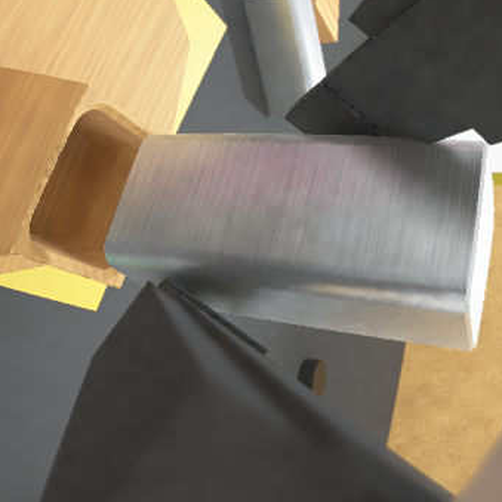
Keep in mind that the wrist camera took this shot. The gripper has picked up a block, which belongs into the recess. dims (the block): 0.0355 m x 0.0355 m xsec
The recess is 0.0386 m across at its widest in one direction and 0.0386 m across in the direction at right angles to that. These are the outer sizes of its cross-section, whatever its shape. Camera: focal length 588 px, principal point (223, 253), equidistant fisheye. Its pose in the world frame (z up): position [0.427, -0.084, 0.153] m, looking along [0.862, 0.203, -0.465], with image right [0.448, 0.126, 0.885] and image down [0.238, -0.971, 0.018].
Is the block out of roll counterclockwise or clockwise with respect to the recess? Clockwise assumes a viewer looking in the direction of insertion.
Clockwise
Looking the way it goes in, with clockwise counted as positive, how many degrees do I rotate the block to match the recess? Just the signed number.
-8.9
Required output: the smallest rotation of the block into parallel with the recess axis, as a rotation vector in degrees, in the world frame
[14, 1, 0]
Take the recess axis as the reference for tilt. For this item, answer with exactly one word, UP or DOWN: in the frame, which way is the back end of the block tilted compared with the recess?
UP
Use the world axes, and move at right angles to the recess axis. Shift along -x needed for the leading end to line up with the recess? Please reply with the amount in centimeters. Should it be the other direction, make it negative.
0.47
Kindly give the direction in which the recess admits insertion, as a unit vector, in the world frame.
[0.00, 0.32, -0.95]
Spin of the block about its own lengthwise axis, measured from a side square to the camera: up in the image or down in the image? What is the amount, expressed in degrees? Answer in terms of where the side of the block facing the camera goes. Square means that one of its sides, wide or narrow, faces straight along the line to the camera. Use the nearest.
Up, 22.5°
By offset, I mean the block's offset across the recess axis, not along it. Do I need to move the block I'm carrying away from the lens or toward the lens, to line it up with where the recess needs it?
I need to move it toward the lens.
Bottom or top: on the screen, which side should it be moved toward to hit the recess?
top
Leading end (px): (159, 221)
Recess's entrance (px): (104, 196)
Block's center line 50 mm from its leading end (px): (345, 238)
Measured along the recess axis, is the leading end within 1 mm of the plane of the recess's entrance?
No
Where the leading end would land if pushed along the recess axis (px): (114, 203)
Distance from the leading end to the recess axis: 0.47 cm
